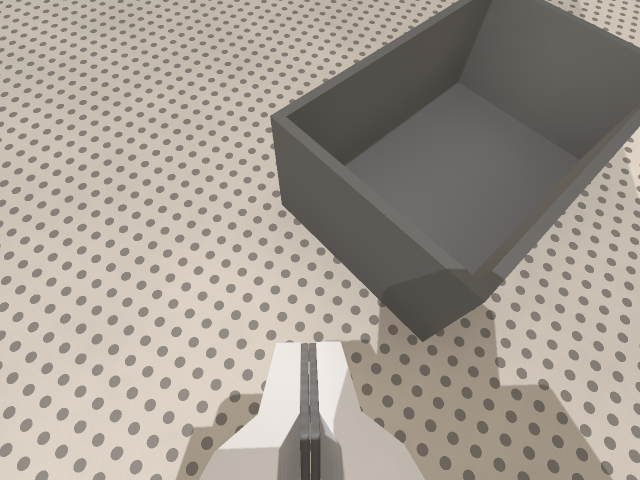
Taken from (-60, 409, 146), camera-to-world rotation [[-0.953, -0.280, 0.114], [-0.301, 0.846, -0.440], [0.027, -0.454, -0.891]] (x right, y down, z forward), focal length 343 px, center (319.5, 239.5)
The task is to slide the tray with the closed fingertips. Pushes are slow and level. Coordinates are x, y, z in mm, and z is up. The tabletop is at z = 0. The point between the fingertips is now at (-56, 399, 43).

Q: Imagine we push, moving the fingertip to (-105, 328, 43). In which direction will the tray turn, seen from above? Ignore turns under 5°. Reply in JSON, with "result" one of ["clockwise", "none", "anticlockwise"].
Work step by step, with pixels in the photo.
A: The push goes from (309, 370) to (499, 214).
In the photo, it goes mostly right.
The center of mass is at (457, 155). Projected to the push's height, it's at (475, 122).
The push's line passes below the center of mass.
Pushing right, below the center of mass, turns it counterclockwise.
Answer: {"result": "anticlockwise"}

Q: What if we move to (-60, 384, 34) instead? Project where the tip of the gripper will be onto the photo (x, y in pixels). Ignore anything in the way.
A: (334, 330)

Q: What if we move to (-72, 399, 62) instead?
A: (374, 382)

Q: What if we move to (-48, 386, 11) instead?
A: (297, 339)

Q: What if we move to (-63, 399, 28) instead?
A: (328, 382)

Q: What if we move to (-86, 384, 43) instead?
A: (421, 352)
